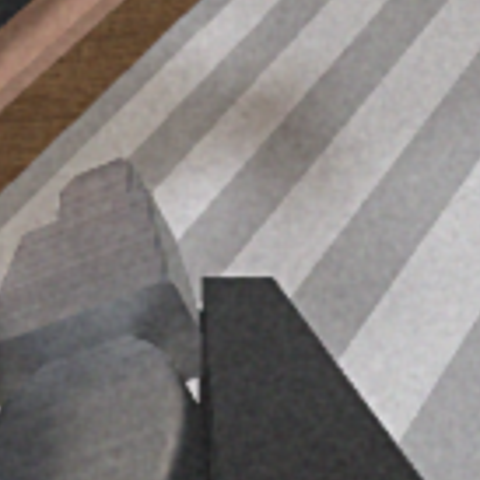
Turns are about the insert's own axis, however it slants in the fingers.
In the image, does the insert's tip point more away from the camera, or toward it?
Away

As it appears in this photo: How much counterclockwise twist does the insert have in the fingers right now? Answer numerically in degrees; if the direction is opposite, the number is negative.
25

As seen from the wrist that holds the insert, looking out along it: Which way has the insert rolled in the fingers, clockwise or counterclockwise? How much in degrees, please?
25° counterclockwise

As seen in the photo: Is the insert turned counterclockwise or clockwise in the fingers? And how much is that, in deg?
25° counterclockwise
